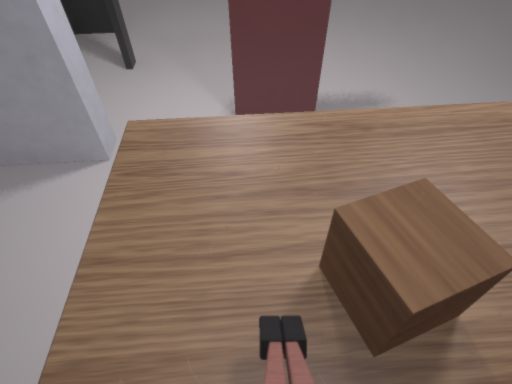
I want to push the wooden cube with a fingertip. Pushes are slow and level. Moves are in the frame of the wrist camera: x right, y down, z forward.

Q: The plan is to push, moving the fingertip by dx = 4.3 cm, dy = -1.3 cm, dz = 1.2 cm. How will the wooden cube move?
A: It slides along with almost no turn.

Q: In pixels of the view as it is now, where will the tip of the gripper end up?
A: (366, 287)

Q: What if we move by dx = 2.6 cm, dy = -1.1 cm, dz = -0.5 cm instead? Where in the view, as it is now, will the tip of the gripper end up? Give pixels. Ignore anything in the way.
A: (339, 303)

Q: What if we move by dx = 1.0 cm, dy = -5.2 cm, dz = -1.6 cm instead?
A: (309, 212)

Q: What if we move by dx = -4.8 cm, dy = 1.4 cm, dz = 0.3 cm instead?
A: (175, 352)

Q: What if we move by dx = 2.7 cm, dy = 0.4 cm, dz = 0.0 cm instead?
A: (339, 334)

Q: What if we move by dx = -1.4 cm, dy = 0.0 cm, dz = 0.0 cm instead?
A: (248, 324)
